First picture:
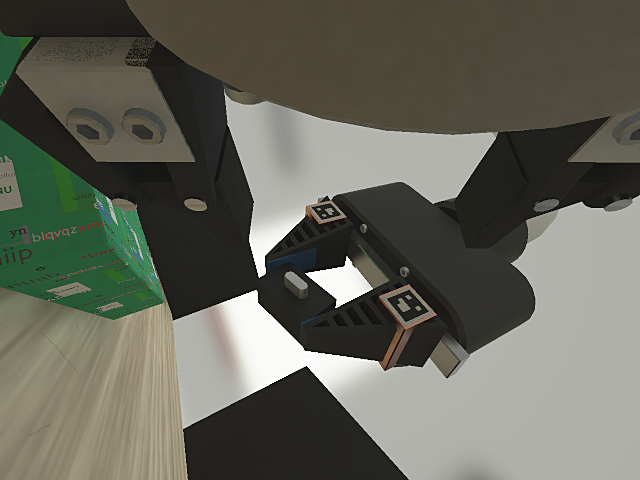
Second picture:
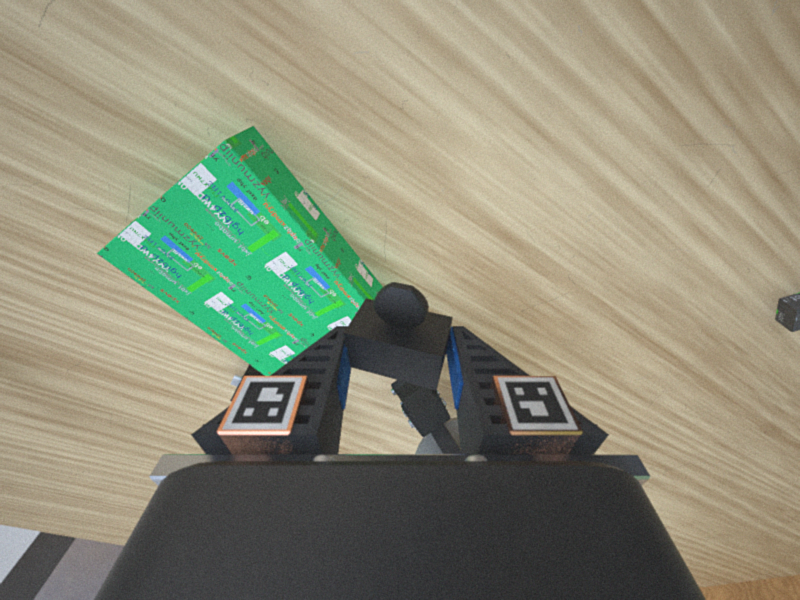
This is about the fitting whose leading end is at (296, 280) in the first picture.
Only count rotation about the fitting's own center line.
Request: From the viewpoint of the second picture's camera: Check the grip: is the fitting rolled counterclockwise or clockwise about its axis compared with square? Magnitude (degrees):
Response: 17° clockwise
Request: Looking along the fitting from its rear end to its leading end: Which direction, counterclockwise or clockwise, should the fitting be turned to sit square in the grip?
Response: Counterclockwise
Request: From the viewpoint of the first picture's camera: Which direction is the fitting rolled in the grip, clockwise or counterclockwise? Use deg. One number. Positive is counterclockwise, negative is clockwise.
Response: +17
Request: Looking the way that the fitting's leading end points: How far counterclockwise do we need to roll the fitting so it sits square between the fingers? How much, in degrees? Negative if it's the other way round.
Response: +17
